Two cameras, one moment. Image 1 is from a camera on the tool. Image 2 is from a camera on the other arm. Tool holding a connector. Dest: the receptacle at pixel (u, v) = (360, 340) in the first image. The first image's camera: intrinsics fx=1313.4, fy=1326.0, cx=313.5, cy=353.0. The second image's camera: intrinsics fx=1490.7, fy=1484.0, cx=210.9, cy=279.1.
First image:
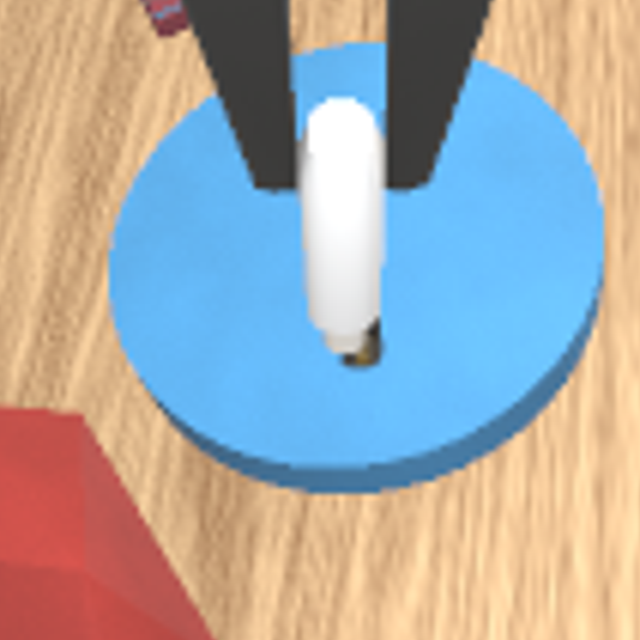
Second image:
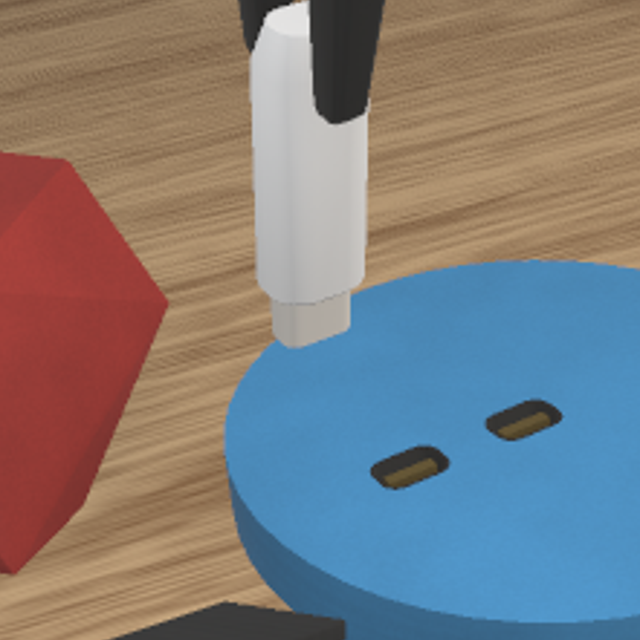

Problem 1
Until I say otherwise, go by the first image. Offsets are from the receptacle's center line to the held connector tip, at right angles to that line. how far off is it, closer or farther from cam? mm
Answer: closer, 16 mm
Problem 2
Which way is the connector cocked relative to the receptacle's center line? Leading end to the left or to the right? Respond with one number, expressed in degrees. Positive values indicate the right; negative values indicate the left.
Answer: -8
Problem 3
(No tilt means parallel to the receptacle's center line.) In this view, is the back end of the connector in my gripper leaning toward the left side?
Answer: No
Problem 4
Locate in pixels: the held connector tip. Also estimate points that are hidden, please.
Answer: [344, 324]
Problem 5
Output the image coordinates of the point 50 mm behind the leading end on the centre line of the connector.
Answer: [340, 135]
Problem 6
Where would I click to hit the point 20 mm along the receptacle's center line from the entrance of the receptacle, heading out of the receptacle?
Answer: [344, 287]
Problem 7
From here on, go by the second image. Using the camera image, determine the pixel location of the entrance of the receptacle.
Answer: [409, 467]
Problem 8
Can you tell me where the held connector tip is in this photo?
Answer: [311, 327]
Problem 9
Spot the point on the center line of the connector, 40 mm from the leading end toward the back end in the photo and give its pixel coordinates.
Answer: [309, 91]
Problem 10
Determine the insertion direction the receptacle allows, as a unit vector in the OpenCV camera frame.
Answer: [0.12, 0.87, 0.49]
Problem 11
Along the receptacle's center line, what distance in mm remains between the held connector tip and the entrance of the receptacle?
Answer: 34 mm
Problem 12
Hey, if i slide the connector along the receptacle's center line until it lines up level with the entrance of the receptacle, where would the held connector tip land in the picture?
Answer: [329, 508]
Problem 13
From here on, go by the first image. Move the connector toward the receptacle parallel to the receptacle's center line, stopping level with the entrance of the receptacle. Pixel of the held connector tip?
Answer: [371, 412]
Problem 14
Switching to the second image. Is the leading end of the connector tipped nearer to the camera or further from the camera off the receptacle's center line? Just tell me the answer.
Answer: further
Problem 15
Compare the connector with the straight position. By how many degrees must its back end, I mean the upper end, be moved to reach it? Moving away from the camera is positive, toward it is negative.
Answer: +7°
